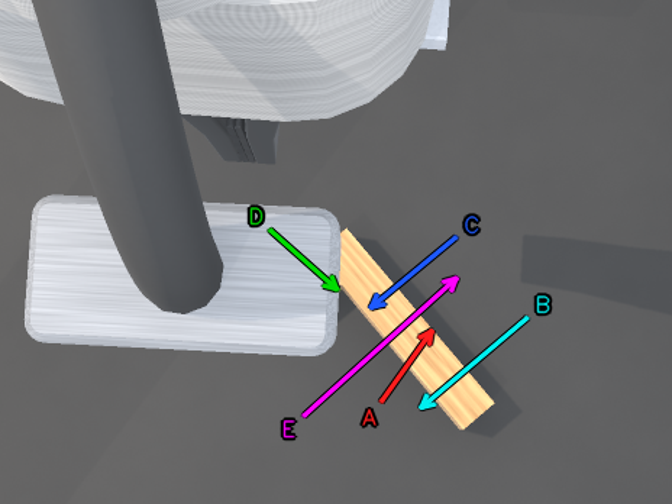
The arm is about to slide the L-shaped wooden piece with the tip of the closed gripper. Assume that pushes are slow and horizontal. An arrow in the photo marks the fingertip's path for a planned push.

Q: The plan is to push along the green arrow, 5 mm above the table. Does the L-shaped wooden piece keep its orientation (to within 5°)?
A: Yes
